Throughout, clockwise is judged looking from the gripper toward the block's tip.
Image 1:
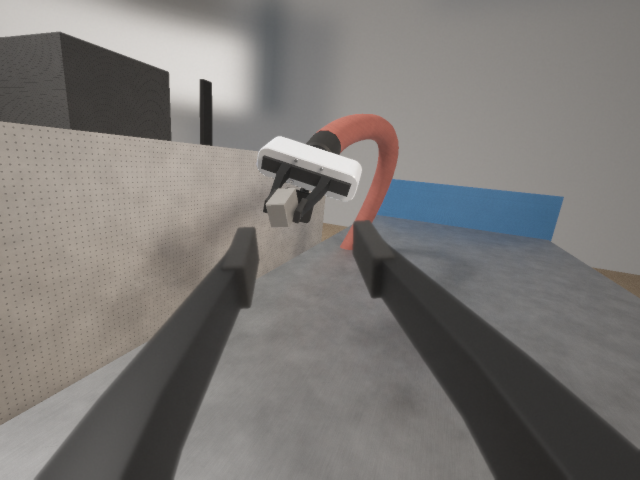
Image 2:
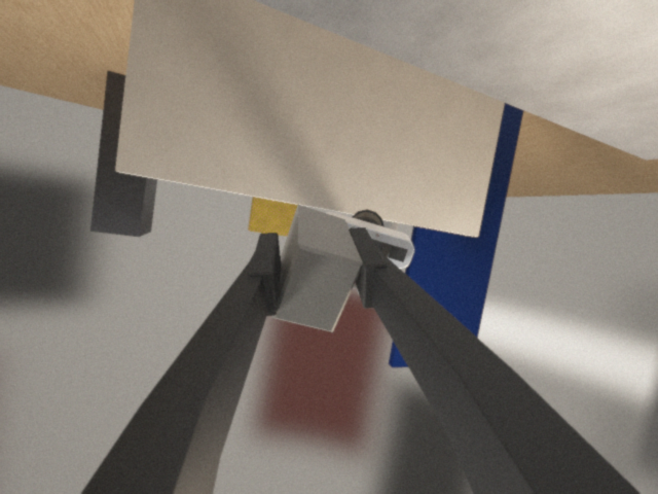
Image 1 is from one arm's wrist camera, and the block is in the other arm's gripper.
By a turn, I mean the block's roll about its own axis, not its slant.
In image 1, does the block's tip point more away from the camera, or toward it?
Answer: Toward

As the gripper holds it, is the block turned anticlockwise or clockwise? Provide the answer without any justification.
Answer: Clockwise

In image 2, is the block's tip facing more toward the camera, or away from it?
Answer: Away
